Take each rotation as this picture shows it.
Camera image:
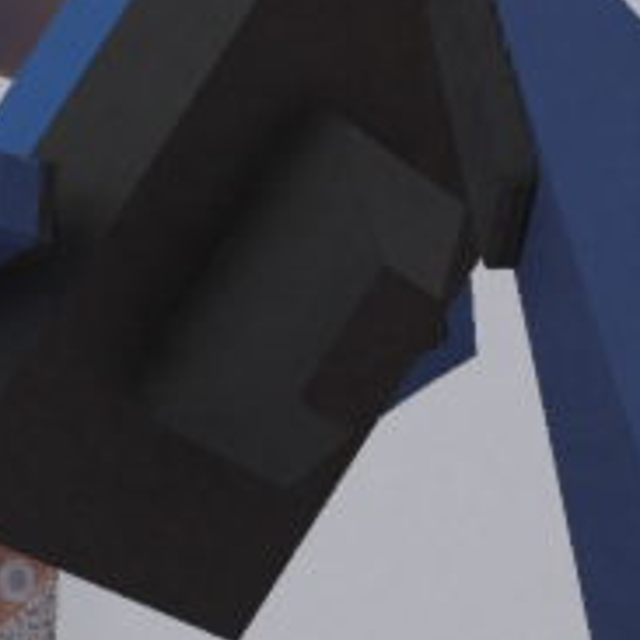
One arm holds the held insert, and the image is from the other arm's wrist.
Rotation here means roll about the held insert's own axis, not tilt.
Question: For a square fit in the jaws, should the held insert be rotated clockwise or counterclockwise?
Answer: Counterclockwise
